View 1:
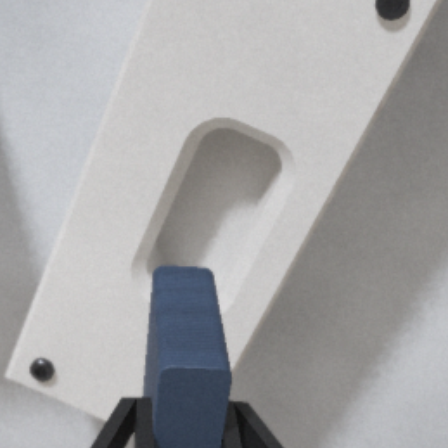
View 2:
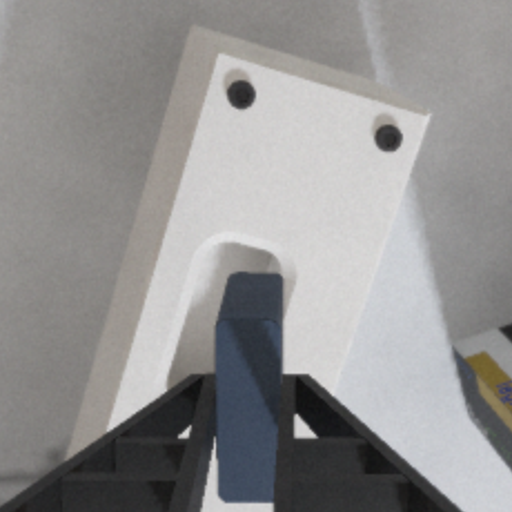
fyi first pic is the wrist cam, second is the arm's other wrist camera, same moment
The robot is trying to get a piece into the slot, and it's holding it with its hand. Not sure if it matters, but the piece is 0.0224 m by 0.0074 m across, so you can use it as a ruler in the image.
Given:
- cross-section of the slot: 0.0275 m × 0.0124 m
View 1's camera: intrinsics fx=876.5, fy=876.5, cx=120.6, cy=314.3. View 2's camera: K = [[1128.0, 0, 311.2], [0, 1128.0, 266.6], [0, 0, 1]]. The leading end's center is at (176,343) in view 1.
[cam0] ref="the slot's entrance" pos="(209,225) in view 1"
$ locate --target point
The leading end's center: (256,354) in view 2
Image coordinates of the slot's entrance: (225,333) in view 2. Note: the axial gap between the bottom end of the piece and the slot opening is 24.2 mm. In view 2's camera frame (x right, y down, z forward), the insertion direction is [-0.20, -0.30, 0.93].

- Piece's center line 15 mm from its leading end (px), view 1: (183,420)
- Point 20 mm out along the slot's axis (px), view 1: (192,286)
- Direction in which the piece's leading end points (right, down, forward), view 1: [0.00, -0.54, 0.84]
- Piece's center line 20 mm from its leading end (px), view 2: (248,412)
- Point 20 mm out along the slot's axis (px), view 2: (244,384)
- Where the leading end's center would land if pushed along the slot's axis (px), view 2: (230,295)
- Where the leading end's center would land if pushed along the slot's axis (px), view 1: (199,261)

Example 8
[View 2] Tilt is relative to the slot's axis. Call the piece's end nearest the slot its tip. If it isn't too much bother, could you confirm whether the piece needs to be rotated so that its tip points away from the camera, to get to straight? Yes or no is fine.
No

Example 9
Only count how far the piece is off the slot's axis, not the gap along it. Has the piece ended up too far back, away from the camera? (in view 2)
No

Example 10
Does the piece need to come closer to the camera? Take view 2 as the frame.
No.

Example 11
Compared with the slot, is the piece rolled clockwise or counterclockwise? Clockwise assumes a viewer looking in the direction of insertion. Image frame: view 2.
Counterclockwise

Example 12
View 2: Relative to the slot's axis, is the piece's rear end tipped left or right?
Left

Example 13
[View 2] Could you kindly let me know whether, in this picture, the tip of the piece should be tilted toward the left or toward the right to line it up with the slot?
The tip should be tilted toward the left.

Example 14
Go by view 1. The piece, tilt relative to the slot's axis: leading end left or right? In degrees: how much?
Left, 12 deg
